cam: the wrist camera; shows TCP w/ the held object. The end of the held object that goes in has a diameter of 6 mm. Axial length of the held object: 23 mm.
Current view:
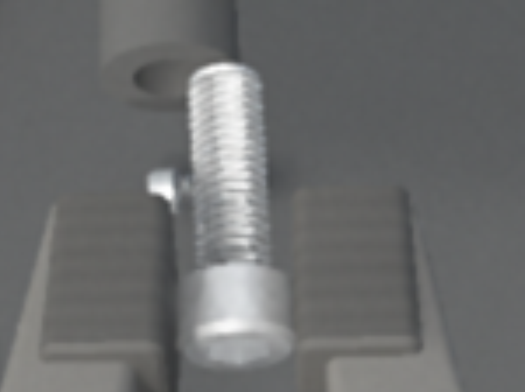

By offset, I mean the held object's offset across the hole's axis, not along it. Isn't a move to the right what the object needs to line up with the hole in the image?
No
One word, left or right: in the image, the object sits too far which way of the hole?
right
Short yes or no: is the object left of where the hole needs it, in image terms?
No
